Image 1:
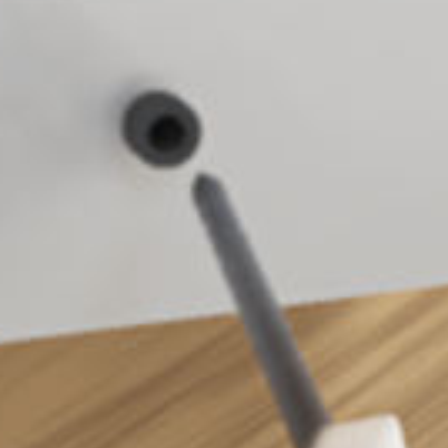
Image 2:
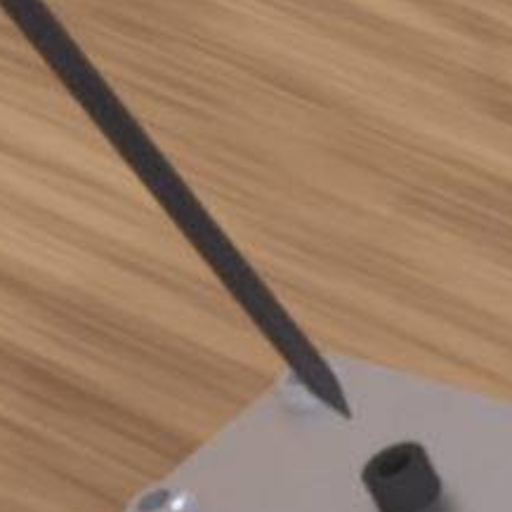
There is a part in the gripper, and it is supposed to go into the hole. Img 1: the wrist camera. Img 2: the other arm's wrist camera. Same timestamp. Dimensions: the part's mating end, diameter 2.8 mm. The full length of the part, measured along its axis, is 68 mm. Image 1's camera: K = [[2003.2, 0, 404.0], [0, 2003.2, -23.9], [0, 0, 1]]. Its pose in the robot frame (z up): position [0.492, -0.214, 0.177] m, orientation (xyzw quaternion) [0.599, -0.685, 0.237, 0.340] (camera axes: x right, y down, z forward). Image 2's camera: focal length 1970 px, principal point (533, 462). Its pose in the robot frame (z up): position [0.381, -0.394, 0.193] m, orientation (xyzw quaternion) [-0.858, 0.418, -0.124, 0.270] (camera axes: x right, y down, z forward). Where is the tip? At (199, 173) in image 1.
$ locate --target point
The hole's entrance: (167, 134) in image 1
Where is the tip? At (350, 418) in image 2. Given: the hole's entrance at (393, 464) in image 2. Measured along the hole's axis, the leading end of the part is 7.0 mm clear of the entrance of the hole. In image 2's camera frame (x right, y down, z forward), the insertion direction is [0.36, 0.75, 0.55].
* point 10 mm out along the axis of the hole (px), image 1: (197, 159)
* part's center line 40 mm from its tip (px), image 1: (294, 392)
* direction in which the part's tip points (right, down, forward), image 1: [-0.25, -0.25, 0.94]
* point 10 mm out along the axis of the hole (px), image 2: (345, 374)
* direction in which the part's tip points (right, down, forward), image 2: [0.51, 0.69, 0.51]
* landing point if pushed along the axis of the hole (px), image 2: (383, 480)
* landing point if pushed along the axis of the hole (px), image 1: (178, 155)

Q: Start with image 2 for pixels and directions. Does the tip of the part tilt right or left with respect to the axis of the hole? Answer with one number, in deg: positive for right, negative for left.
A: 9

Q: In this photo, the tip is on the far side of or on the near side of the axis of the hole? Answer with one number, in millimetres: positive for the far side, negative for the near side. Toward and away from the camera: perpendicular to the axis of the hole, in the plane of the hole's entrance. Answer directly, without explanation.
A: -1.6

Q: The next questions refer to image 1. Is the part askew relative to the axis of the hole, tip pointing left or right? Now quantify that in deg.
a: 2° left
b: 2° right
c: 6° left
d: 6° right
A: d

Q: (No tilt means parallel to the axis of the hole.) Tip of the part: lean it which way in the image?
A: Left
